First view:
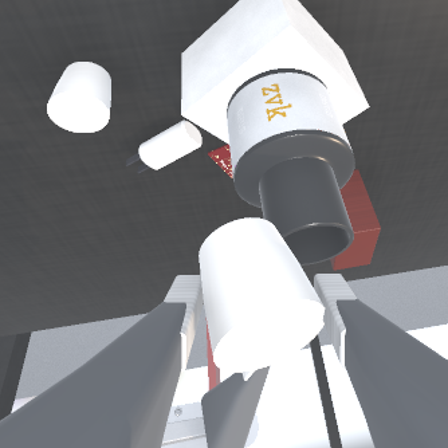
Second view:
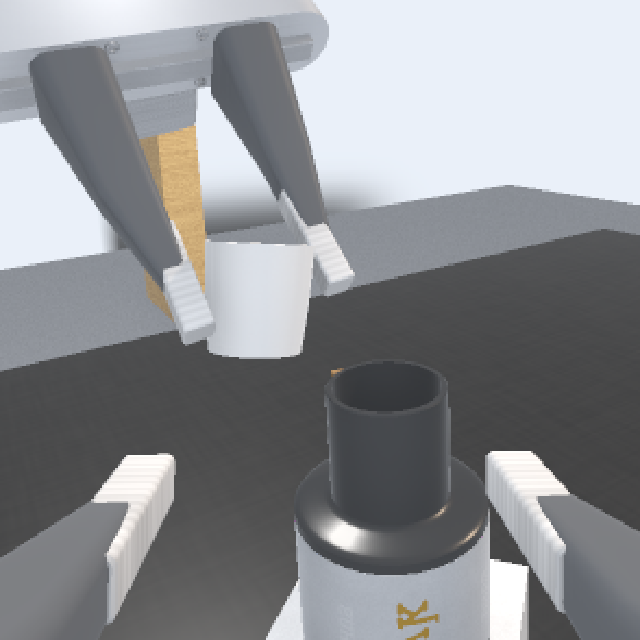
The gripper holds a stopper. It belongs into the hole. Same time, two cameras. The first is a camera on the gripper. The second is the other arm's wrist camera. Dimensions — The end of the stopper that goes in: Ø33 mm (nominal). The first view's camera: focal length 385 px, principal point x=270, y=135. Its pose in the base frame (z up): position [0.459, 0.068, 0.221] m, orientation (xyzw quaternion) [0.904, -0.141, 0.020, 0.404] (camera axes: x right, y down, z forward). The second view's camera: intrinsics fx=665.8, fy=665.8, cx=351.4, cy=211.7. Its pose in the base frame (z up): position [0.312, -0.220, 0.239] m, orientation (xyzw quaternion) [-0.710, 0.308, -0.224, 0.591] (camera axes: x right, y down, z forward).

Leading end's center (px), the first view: x=239, y=247
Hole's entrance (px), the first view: x=312, y=246
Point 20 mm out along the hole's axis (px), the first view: x=323, y=292
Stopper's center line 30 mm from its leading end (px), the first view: x=268, y=325
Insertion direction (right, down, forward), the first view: [-0.15, -0.72, 0.67]
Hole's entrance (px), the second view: x=386, y=385
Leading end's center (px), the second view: x=254, y=350
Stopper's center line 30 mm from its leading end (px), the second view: x=259, y=255
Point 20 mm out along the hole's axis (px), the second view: x=384, y=323
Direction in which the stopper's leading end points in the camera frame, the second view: [-0.05, 1.00, -0.05]
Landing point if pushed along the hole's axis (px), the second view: x=257, y=379
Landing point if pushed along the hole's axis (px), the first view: x=236, y=222
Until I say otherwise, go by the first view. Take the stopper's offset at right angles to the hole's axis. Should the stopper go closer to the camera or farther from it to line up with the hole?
Farther
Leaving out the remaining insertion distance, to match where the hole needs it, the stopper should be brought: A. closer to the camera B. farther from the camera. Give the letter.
B
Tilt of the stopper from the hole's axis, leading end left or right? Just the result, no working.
Left
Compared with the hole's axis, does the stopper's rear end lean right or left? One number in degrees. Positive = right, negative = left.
12.7
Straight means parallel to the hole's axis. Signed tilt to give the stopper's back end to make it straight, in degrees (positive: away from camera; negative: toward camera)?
+8.5°
